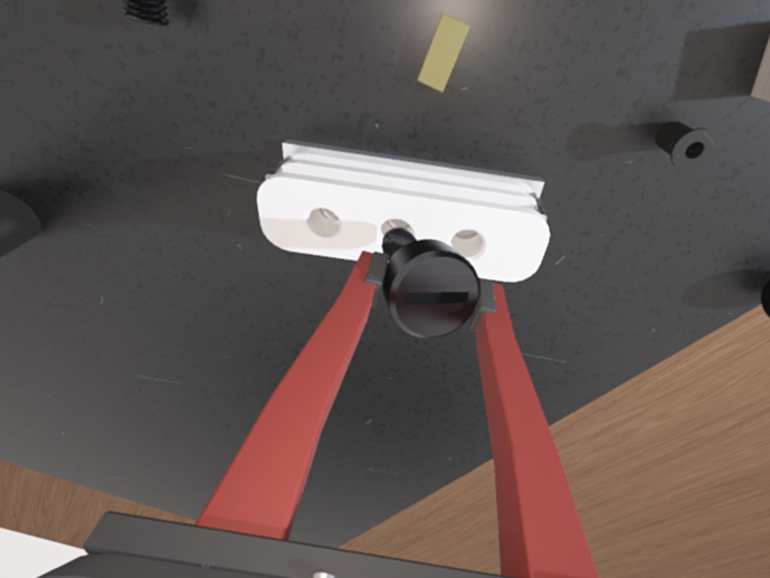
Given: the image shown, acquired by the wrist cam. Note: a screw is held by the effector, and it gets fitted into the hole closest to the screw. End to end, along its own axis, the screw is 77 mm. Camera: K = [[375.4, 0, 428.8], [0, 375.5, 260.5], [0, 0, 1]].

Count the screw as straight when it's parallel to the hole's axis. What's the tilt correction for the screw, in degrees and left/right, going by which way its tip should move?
15° right
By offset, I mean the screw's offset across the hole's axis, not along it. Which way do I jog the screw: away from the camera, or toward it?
away
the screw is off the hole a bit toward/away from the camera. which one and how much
toward, 3.2 mm
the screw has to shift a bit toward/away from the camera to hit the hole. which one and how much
away, 3.2 mm
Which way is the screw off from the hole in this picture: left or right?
right
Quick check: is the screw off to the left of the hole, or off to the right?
It's off to the right.
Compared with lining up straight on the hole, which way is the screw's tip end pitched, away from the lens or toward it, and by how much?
Away from the lens, 20°
